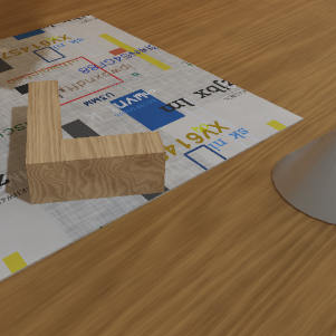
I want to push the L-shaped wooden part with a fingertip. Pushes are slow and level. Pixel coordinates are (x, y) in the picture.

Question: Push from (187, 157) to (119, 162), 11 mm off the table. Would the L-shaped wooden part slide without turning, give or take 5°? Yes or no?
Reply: No
